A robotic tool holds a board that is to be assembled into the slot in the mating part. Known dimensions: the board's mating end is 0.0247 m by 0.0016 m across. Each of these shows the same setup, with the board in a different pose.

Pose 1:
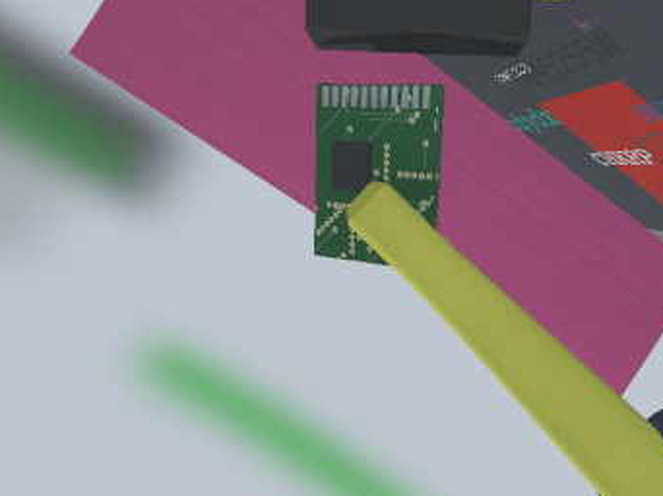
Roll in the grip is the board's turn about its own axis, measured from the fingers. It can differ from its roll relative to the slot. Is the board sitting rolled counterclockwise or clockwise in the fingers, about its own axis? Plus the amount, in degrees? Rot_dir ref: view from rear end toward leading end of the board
counterclockwise, 25°
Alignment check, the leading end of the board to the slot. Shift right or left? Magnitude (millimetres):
right, 6.6 mm
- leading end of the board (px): x=378, y=84
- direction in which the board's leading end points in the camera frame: [0.05, -0.98, -0.19]
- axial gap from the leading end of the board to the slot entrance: 7.2 mm

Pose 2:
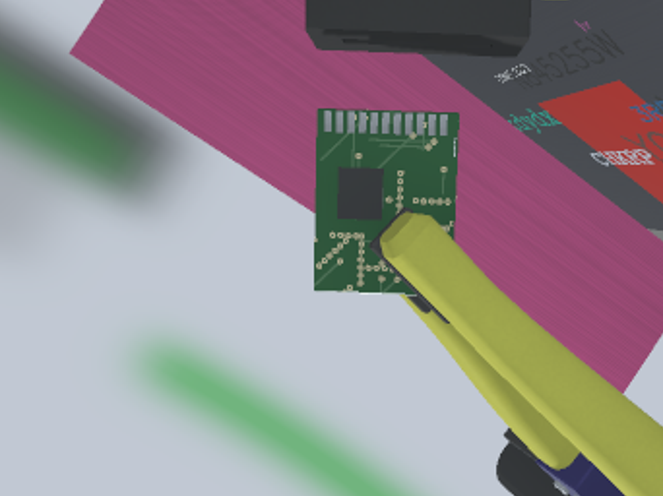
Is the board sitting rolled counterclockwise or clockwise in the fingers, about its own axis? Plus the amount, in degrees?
counterclockwise, 25°
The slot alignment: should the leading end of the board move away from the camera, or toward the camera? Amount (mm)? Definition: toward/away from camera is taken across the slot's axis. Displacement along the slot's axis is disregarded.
away, 1.8 mm
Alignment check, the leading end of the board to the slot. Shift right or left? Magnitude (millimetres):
right, 4.6 mm
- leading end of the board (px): x=388, y=111
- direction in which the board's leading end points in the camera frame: [0.04, -0.99, -0.10]
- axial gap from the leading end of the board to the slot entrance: 12.0 mm

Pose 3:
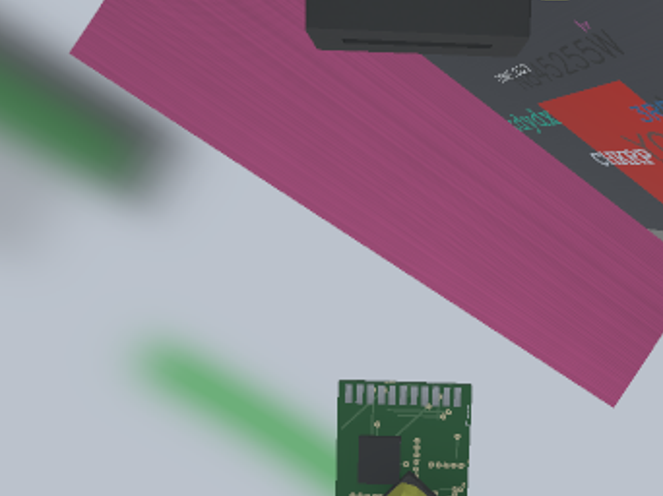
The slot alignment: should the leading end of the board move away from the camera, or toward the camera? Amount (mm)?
0.0 mm
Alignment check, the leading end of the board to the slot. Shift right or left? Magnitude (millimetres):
0.0 mm
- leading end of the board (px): x=405, y=382
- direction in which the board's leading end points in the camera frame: [0.04, -0.99, -0.10]
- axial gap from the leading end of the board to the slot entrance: 60.8 mm

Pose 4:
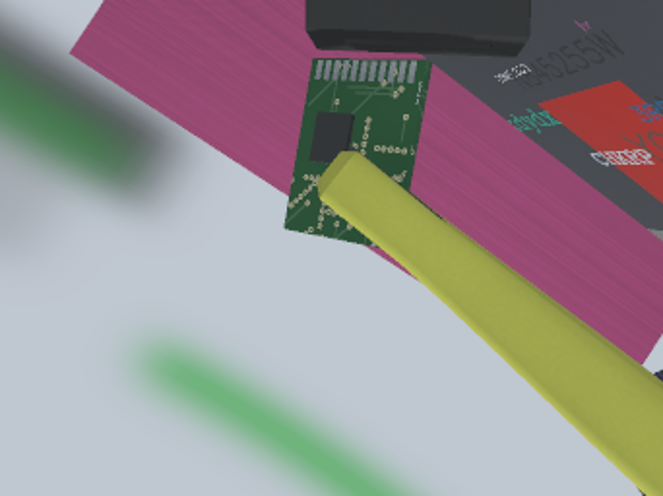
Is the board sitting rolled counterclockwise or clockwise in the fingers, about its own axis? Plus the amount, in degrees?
counterclockwise, 31°
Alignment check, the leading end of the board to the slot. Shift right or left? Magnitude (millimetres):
right, 8.2 mm
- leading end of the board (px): x=369, y=59
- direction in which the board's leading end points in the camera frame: [0.18, -0.98, -0.04]
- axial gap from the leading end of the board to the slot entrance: 3.1 mm

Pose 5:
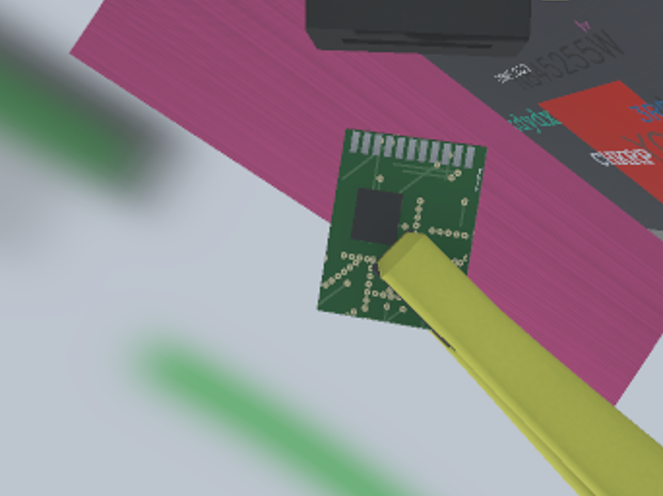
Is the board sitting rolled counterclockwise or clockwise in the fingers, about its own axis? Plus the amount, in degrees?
counterclockwise, 15°
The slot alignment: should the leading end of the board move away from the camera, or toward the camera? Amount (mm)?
away, 3.6 mm
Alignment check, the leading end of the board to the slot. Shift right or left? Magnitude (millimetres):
left, 0.4 mm
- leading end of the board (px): x=416, y=138
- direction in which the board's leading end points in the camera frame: [0.16, -0.99, 0.00]
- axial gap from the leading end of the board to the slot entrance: 16.6 mm

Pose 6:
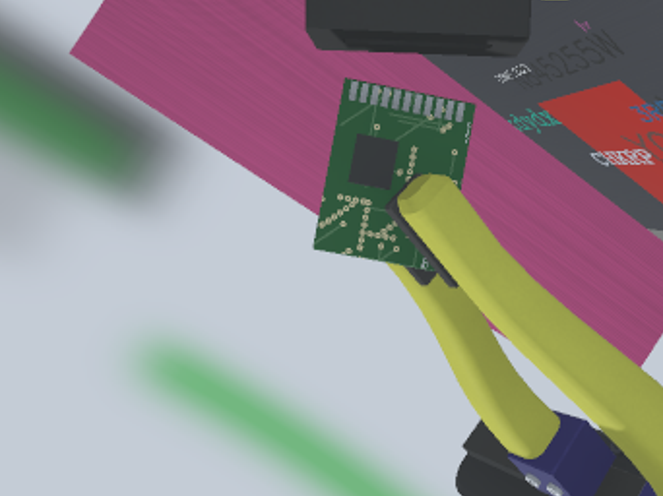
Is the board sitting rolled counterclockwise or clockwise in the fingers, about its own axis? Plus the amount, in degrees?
counterclockwise, 28°
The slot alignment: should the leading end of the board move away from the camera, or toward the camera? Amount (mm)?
toward, 5.8 mm
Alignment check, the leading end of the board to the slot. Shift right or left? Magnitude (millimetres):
right, 0.9 mm
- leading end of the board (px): x=410, y=91
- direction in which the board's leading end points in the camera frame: [0.18, -0.98, 0.04]
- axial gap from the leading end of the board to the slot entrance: 7.2 mm

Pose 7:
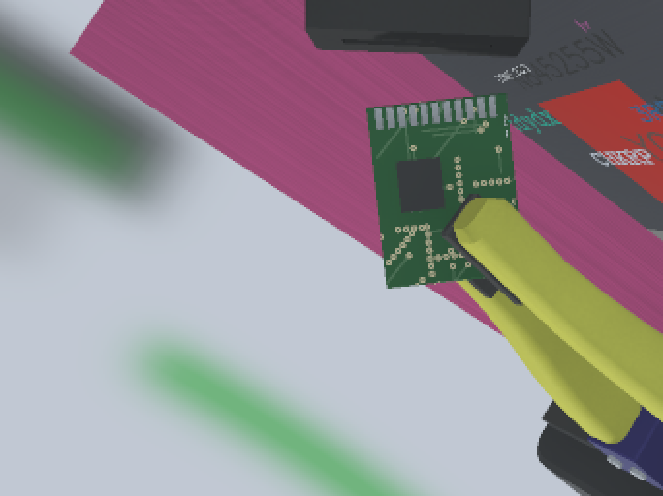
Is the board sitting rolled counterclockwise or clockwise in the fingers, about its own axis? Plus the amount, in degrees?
counterclockwise, 25°
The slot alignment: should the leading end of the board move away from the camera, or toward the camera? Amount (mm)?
away, 0.1 mm
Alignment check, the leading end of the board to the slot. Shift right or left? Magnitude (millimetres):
left, 3.7 mm
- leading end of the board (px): x=436, y=101
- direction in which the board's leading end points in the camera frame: [-0.11, -0.99, -0.05]
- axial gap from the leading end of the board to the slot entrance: 9.7 mm

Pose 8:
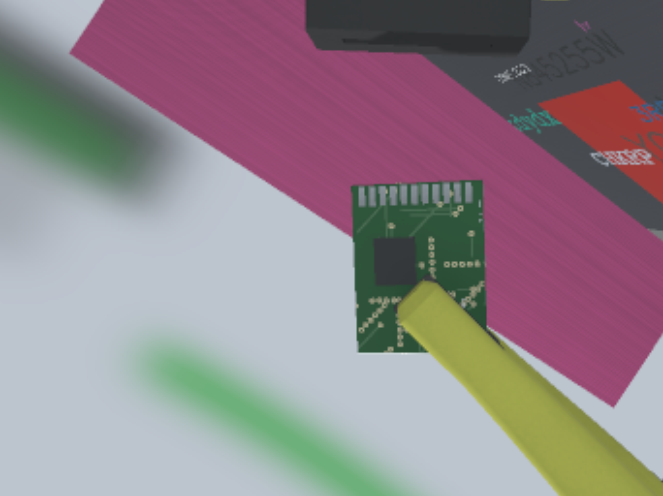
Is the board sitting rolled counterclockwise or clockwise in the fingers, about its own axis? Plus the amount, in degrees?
counterclockwise, 9°
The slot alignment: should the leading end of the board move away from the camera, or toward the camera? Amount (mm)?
toward, 4.5 mm
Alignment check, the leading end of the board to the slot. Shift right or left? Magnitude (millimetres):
left, 0.7 mm
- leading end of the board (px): x=416, y=182
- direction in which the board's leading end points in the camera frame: [-0.03, -1.00, -0.05]
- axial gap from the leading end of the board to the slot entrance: 24.0 mm
